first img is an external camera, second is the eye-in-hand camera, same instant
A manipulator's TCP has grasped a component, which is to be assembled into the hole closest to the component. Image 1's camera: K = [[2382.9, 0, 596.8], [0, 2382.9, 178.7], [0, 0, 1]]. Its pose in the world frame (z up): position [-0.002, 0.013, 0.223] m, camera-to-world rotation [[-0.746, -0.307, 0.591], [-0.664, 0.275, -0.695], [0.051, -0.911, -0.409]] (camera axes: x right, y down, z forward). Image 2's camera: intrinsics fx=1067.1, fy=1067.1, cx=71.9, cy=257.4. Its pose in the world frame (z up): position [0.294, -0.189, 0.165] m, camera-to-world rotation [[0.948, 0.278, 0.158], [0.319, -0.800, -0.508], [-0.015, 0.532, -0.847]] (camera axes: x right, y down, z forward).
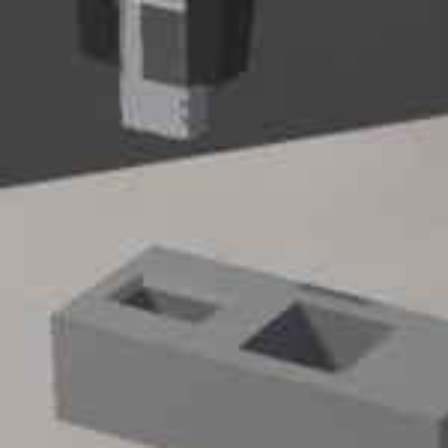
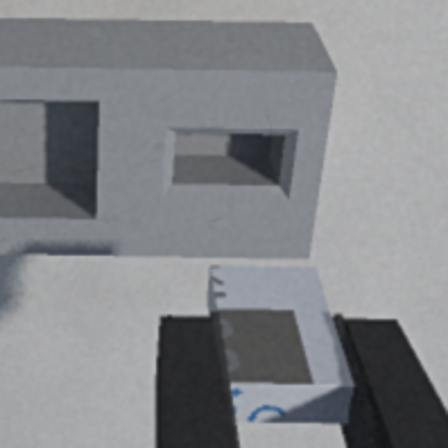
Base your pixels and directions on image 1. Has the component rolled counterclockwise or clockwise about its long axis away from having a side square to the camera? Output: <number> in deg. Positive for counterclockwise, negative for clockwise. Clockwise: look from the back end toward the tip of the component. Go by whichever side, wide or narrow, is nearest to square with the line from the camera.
-34
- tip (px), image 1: (163, 127)
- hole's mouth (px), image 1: (169, 298)
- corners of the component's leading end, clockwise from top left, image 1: (122, 125), (140, 115), (205, 130), (188, 141)
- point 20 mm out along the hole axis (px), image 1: (167, 210)
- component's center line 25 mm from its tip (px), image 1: (161, 10)
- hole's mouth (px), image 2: (228, 164)
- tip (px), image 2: (260, 284)
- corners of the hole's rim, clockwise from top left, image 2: (176, 137), (286, 138), (280, 190), (172, 188)
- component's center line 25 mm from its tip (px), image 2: (286, 393)
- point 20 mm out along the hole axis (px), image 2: (242, 220)
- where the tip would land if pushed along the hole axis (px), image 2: (232, 166)
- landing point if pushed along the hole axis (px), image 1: (168, 296)
